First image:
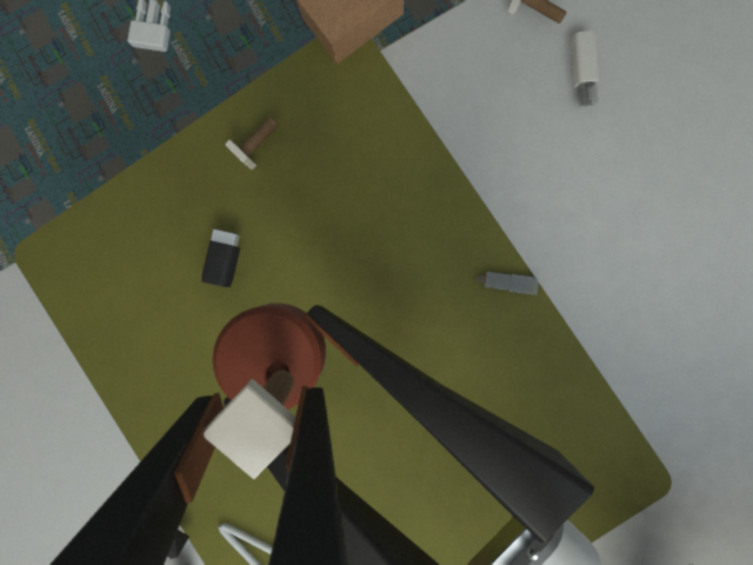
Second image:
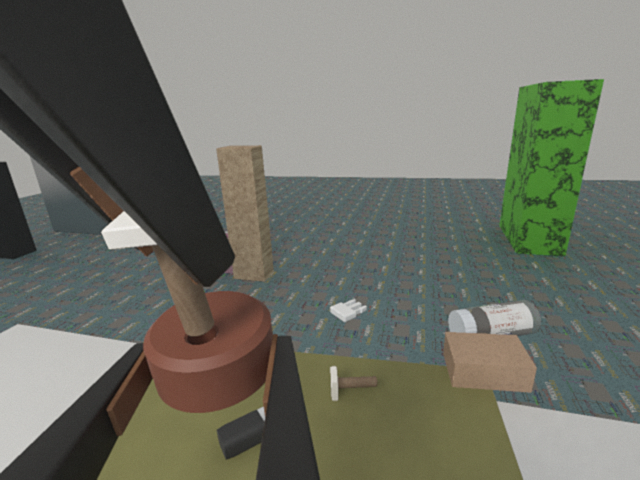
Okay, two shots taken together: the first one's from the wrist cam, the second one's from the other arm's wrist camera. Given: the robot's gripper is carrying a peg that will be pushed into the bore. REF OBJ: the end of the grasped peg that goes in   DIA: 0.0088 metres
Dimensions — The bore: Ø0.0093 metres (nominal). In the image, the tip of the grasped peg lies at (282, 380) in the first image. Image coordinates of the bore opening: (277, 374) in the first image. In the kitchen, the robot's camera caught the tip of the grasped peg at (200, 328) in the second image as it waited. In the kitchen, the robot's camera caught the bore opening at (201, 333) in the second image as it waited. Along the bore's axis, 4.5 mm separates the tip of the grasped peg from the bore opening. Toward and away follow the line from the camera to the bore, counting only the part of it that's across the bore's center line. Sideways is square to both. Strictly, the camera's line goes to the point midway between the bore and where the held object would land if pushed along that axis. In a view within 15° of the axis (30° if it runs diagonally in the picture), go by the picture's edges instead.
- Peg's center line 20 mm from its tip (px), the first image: (269, 403)
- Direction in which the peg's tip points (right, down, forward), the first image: [-0.01, -0.13, 0.99]
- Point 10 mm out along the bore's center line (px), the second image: (195, 308)
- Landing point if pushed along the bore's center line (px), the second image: (203, 339)
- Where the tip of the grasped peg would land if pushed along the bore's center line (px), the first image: (285, 377)

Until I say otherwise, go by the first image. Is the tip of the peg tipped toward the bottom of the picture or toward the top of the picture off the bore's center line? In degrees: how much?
5.4° up

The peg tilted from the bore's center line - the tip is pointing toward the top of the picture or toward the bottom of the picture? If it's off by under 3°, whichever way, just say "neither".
Up

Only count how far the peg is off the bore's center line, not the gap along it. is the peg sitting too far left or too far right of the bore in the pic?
too far right

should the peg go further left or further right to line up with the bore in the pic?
further left

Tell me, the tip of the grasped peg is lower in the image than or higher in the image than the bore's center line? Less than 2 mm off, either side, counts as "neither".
neither

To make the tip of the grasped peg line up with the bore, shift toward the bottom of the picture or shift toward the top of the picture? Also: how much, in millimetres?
1.1 mm up

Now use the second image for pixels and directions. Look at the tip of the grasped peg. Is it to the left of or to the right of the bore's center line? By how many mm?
0.1 mm right

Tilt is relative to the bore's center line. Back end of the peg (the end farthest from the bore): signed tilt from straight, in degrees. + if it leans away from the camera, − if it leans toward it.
-1.9°

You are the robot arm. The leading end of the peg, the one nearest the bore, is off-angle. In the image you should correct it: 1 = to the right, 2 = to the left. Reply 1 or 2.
2

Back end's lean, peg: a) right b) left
b
